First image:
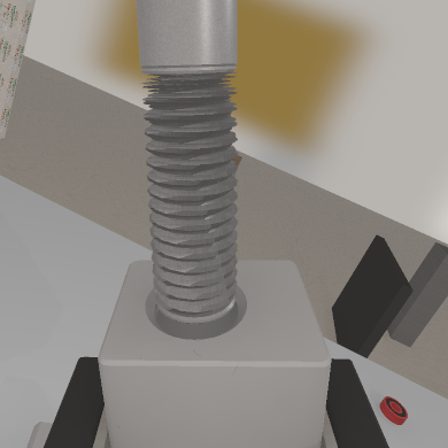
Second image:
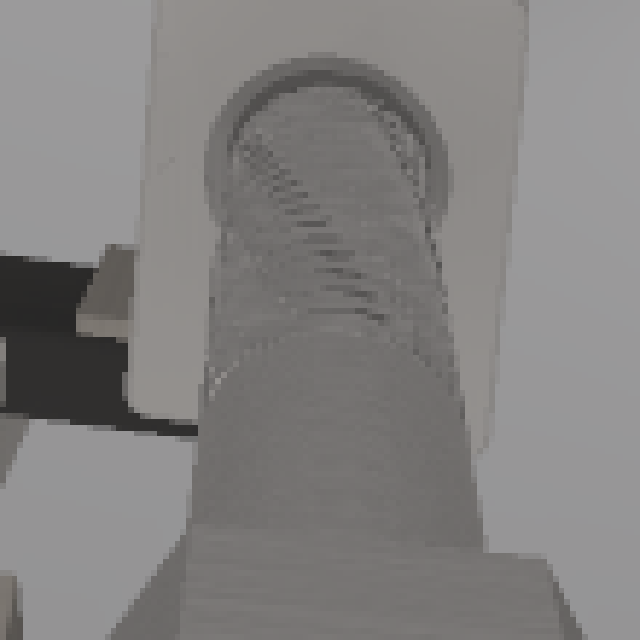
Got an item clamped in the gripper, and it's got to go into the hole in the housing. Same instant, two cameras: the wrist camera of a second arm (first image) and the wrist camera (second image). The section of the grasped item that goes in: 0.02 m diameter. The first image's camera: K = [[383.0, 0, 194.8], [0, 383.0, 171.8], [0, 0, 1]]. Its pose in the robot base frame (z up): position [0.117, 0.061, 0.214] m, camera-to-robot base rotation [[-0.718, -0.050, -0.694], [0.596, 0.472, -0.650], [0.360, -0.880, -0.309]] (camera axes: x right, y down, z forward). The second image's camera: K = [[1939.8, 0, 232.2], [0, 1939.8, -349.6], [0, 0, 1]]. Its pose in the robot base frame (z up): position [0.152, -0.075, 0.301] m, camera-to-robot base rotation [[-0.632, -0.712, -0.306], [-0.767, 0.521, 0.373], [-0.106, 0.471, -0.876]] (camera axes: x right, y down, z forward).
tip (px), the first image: (195, 298)
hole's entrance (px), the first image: (196, 301)
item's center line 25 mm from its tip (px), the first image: (192, 200)
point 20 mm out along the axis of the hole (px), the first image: (193, 227)
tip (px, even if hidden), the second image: (325, 178)
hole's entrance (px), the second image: (326, 176)
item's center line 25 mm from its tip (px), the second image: (328, 287)
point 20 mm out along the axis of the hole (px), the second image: (311, 259)
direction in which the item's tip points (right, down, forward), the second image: [0.04, -0.10, 0.99]
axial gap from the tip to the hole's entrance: 1 mm
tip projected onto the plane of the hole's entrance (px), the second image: (326, 176)
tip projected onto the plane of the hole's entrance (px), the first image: (195, 301)
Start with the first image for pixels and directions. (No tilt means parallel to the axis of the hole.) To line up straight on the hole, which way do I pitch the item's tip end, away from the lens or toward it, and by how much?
Away from the lens, 4°
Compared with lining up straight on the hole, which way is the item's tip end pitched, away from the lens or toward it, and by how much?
Toward the lens, 4°
